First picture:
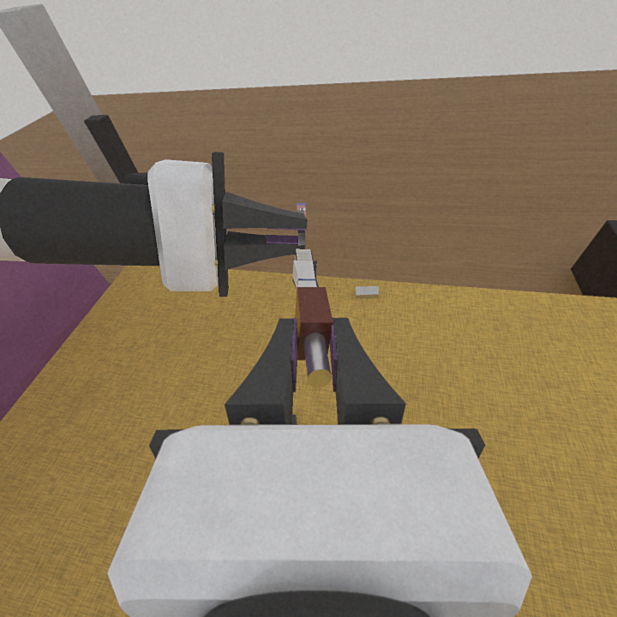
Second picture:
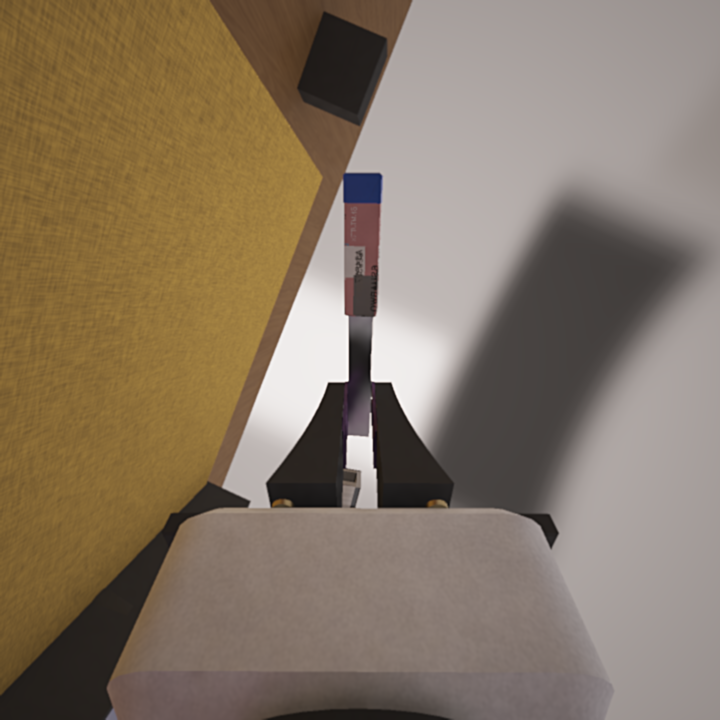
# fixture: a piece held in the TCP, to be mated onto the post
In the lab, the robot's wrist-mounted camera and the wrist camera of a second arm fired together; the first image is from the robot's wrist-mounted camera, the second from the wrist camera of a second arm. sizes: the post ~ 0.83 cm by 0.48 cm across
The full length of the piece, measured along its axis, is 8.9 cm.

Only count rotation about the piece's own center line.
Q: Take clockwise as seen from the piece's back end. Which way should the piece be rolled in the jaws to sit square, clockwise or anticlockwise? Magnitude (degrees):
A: Anticlockwise, 6°
